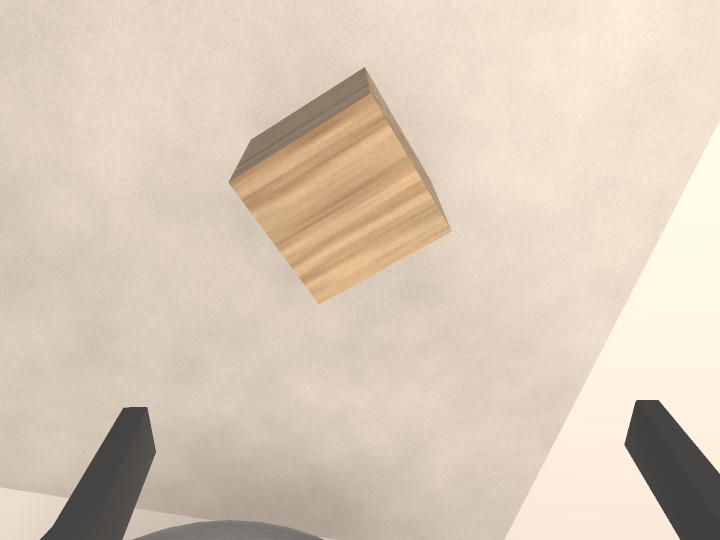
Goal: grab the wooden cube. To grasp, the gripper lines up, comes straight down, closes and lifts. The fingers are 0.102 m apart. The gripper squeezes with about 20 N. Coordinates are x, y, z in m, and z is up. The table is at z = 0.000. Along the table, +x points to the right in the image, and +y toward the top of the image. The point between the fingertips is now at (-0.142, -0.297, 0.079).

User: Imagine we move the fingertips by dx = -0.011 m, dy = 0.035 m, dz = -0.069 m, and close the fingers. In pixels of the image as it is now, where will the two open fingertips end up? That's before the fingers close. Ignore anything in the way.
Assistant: (161, 170) and (515, 168)

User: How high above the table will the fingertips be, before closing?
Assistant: 0.010 m

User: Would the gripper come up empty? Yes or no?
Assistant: No

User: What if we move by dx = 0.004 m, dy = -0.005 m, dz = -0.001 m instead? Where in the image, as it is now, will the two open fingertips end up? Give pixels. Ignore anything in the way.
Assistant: (174, 446) and (639, 438)

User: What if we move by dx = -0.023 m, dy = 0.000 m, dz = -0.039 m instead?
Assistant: (107, 331) and (485, 327)
